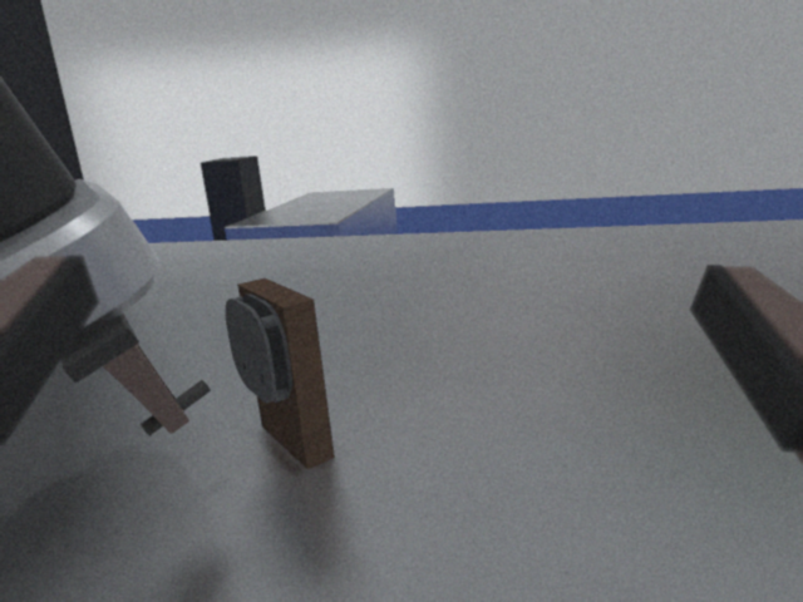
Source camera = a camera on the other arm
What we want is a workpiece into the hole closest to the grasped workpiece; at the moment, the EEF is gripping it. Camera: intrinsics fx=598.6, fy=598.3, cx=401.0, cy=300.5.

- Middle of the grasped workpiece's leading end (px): x=205, y=385
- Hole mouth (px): x=262, y=379
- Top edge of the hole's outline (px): x=259, y=372
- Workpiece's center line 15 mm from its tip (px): x=175, y=407
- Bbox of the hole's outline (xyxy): [258, 372, 265, 387]
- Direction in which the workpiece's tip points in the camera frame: [0.66, -0.53, 0.53]
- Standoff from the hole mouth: 23.0 mm
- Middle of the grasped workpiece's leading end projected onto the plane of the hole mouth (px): x=257, y=369

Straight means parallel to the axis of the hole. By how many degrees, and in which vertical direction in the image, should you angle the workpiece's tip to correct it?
18.9° down

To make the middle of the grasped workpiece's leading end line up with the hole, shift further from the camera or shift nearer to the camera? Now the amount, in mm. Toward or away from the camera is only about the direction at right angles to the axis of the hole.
Nearer, 2.3 mm

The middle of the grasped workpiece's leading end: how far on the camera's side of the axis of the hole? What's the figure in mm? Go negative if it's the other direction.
-2.3

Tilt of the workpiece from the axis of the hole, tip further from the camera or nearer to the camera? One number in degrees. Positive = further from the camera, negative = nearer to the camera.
0.7

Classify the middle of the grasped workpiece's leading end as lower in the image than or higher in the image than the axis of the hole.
Higher

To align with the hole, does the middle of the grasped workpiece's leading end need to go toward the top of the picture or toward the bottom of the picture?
Down
